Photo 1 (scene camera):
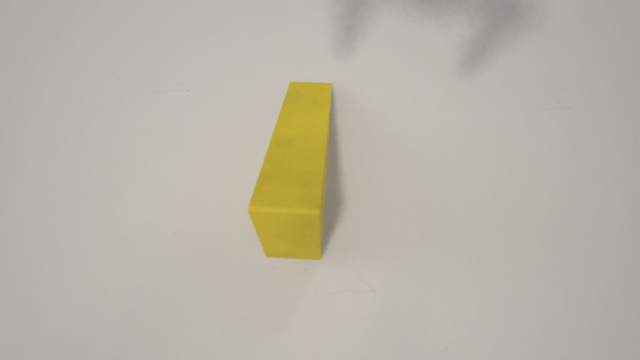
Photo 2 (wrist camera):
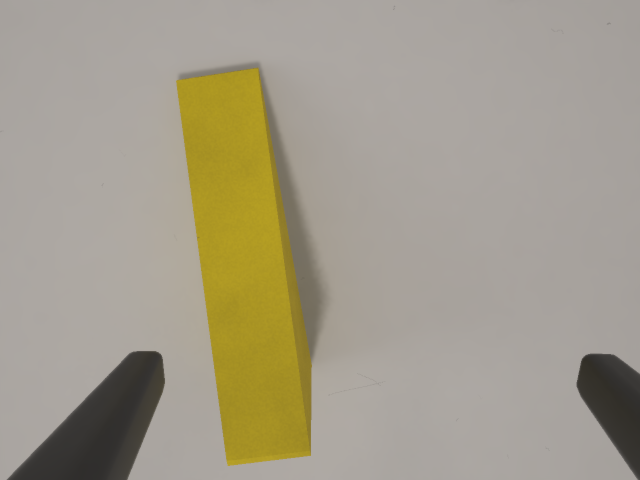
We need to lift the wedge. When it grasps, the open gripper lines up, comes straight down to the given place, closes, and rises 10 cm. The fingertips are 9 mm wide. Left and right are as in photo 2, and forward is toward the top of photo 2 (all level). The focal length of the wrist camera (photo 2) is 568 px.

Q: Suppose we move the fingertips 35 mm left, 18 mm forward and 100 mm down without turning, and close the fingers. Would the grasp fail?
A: No

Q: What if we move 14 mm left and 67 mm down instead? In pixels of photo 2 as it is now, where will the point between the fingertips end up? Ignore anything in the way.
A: (298, 230)

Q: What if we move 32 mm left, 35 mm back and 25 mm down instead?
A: (218, 438)

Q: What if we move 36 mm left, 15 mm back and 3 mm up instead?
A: (157, 458)
